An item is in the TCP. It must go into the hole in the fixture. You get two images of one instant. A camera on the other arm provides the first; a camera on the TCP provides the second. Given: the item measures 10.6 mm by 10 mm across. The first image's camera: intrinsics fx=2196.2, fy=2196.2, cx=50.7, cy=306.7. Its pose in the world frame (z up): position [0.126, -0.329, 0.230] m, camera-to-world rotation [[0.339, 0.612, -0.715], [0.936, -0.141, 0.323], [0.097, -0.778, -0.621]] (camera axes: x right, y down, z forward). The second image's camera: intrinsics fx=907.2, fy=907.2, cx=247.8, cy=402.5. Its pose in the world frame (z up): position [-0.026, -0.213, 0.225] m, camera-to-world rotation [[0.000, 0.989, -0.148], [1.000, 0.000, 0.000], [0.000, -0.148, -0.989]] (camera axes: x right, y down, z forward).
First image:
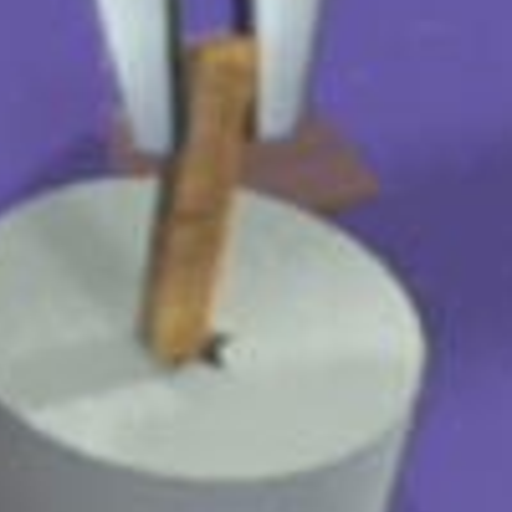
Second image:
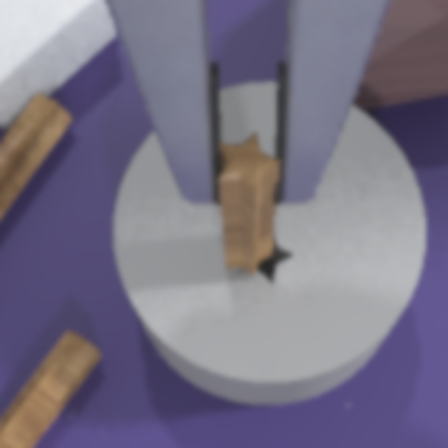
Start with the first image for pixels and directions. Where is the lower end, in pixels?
[170, 346]
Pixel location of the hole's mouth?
[193, 343]
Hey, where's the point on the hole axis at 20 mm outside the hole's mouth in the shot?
[213, 231]
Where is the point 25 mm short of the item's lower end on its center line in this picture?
[195, 205]
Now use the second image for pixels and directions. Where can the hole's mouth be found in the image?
[263, 254]
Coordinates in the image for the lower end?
[246, 255]
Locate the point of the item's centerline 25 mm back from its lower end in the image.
[246, 215]
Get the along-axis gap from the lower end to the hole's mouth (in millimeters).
0.2
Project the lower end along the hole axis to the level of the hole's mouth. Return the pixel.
[246, 255]
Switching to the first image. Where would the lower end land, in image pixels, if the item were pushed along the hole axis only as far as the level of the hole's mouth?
[170, 347]
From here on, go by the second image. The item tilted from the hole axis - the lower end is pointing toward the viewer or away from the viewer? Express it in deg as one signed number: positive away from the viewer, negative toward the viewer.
0
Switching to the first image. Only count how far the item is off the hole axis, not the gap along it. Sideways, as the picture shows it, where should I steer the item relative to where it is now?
Further right
